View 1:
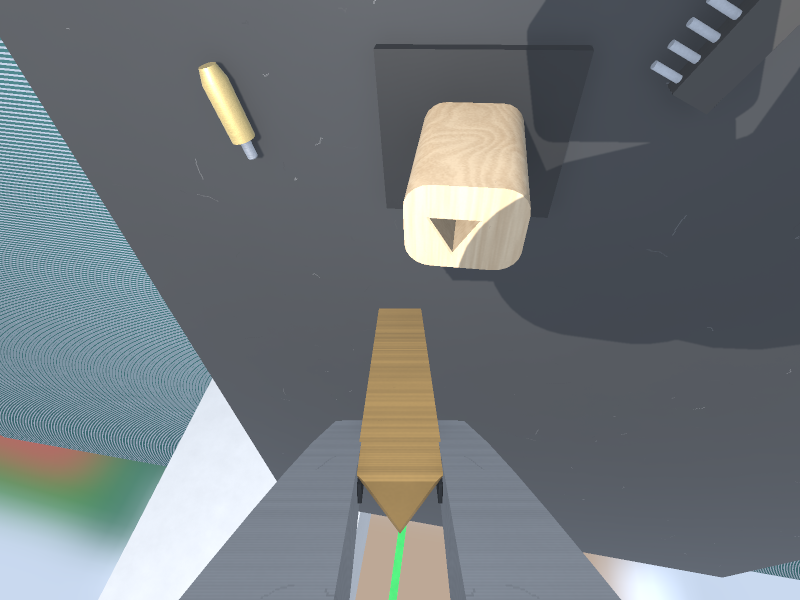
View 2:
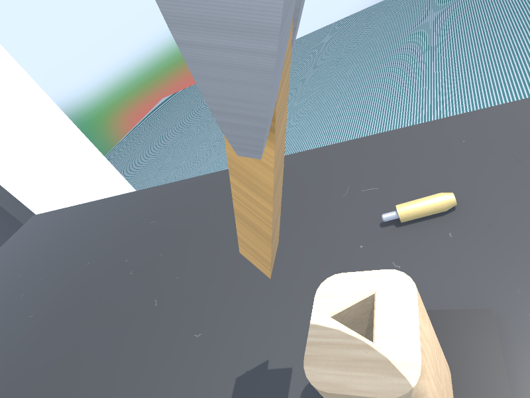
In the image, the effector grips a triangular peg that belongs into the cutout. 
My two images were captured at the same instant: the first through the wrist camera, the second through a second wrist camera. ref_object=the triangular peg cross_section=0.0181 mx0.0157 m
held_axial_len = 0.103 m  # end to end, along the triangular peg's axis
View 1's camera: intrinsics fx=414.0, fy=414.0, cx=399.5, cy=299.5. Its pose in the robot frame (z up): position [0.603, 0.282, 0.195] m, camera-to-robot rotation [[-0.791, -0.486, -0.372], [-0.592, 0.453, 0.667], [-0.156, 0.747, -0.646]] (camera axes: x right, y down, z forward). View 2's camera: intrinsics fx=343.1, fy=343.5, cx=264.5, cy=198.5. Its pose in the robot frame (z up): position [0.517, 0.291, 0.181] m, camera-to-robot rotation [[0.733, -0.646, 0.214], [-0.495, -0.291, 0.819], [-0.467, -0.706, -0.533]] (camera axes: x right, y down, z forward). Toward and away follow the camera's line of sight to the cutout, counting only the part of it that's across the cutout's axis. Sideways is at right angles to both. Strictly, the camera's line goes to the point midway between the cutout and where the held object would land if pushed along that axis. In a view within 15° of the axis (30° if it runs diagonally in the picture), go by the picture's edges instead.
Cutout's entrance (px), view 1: (453, 232)
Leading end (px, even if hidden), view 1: (400, 318)
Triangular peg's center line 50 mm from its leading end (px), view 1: (400, 373)
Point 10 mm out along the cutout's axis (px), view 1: (451, 249)
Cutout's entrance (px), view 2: (358, 315)
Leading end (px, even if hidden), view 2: (262, 258)
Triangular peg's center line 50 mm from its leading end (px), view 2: (262, 188)
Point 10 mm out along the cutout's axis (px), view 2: (348, 300)
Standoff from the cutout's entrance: 13 mm
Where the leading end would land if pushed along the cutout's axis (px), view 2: (276, 276)
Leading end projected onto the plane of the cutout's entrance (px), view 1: (404, 296)
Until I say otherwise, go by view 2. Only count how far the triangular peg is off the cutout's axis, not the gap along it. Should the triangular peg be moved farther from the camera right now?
No
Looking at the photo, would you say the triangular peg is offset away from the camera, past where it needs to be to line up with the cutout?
Yes
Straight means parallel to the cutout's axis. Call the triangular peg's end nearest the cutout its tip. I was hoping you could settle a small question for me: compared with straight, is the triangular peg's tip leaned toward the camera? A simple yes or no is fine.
No
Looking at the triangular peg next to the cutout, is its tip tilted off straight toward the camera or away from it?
Its tip is tilted off away from the camera.
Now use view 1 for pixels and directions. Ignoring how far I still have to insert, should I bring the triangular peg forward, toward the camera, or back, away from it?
I should bring it forward.
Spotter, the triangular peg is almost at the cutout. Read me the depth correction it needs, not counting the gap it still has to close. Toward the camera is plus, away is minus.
+41 mm
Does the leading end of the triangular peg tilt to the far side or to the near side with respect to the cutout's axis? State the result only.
Far side
